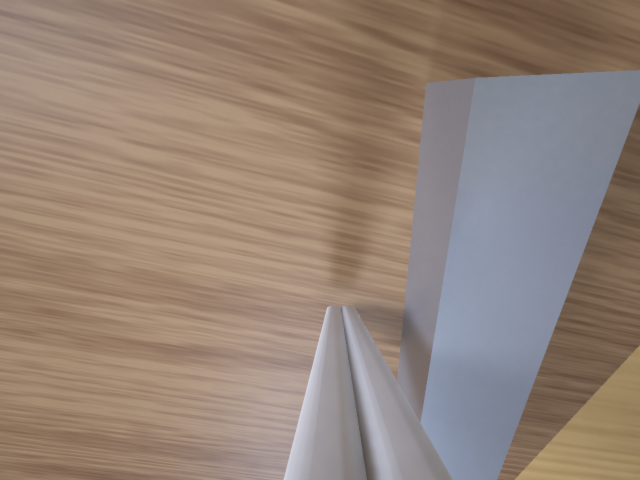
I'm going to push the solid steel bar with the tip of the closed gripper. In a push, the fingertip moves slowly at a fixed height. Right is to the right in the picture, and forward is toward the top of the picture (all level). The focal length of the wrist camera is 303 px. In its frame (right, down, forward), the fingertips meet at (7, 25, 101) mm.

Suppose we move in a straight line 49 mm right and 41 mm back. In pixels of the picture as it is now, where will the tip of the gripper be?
(462, 395)

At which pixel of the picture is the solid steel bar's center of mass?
(467, 318)

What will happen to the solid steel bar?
It slides, and turns counterclockwise by about 25° (seen from above).

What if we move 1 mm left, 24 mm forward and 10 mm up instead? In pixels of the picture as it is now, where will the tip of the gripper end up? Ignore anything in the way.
(342, 266)

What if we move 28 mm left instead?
(255, 314)
